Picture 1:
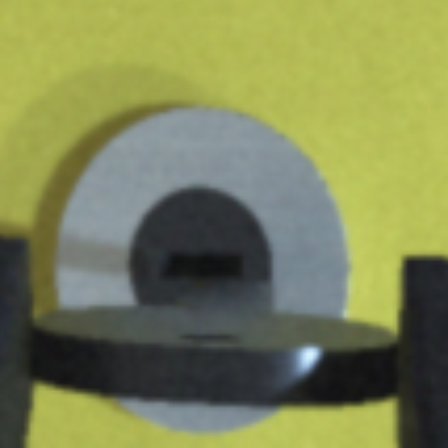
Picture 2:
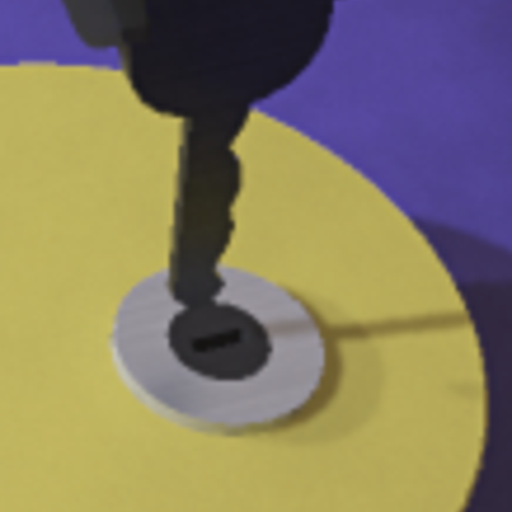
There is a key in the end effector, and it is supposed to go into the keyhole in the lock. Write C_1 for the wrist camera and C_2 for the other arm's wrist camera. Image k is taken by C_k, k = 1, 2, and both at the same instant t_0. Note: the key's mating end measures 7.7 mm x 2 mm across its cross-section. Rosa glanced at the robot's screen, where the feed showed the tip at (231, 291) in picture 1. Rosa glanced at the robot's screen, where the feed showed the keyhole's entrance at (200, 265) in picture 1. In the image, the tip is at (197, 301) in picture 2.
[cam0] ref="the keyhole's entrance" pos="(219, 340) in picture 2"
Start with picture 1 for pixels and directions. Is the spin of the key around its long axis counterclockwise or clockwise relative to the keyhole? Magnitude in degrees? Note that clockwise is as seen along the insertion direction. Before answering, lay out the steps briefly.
Across its tip, its midline runs from (218, 290) to (244, 291)
Matched to the keyhole, that would run from (218, 291) to (244, 291)
So it's rolled about 2° clockwise
So: clockwise, 2 deg

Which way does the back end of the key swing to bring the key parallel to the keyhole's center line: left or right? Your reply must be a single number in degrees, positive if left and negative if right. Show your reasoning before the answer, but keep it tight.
Tip at (231, 291)
50 mm back along its center line: (211, 360)
If it were straight, that would be at (112, 369)
The difference has a component of 98.4 px right
At about 15.78 px/mm, that's 98.4 / 15.78 = 6.2 mm
Its back end leans asin(6.2 / 50) = 7° that way, so its tip points left
So: 7

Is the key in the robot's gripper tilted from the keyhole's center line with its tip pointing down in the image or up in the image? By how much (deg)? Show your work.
Tip at (231, 291)
50 mm back along its center line: (211, 360)
If it were straight, that would be at (112, 369)
The difference has a component of 10.4 px up in the image
At about 18.0 px/mm, that's 10.4 / 18.0 = 0.6 mm
Its back end leans asin(0.6 / 50) = 1° that way, so its tip points down in the image
So: down, 1 deg

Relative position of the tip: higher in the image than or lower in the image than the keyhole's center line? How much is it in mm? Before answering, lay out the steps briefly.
Tip at (231, 291), keyhole at (200, 265)
Gap along the axis ≈ 7.1 mm
Pushed straight in, it lands at (243, 283)
Its miss has a component of 17.2 px down in the image
Scale that way ≈ 11.82 px/mm
Offset = 17.2 / 11.82 = 1.5 mm
So: lower, 1.5 mm
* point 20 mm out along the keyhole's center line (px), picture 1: (160, 285)
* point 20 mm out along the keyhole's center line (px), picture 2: (251, 230)
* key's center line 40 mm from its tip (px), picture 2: (223, 61)
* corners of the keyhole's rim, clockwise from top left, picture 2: (188, 340), (242, 327), (250, 340), (196, 353)
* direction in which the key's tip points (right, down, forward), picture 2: [-0.05, 0.67, 0.74]
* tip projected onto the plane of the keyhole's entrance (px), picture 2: (187, 339)

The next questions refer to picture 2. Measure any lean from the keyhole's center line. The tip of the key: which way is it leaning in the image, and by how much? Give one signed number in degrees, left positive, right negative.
-5°
